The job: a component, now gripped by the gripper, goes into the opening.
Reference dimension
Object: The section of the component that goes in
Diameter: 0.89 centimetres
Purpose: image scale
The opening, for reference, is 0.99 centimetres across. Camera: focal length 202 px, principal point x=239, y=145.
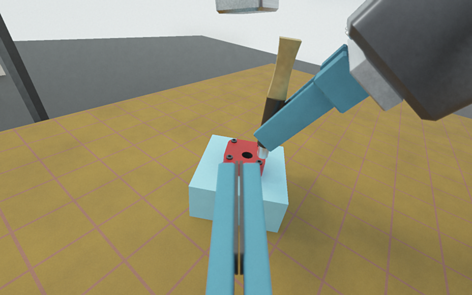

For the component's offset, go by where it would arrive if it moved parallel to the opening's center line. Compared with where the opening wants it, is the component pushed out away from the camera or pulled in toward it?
Pulled in

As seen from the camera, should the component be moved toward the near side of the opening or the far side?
far

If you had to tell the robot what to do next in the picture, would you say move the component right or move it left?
I'd say move it left.

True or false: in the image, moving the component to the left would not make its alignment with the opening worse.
True

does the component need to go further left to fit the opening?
yes
